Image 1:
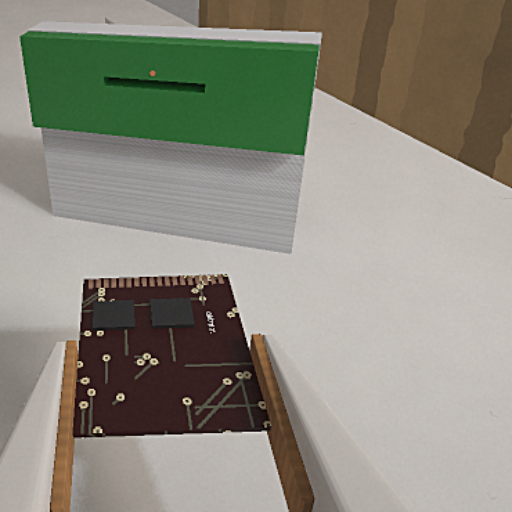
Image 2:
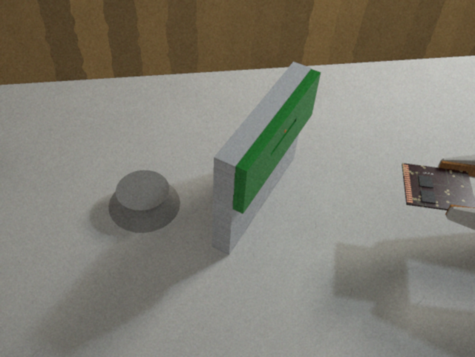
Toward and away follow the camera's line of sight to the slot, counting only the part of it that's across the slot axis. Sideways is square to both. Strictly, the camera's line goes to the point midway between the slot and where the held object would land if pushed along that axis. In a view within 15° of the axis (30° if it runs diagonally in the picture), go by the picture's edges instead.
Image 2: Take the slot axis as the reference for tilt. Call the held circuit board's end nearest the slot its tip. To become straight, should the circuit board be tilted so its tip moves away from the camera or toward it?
It should be tilted so its tip moves away from the camera.
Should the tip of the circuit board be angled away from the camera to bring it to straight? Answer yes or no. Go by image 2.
yes
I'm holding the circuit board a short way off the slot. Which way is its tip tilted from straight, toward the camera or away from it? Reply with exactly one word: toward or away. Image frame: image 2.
toward
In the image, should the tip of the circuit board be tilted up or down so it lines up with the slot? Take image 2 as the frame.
up
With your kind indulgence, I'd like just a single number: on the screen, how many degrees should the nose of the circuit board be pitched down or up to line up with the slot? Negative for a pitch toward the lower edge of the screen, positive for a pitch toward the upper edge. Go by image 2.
+14°
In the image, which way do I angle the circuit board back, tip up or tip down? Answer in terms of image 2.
Tip up
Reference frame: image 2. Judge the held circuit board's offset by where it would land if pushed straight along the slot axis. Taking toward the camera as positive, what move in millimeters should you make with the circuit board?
32.8 mm
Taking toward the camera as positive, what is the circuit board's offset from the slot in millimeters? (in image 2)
-32.8 mm
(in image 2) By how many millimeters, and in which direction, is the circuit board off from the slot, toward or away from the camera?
32.8 mm away from the camera
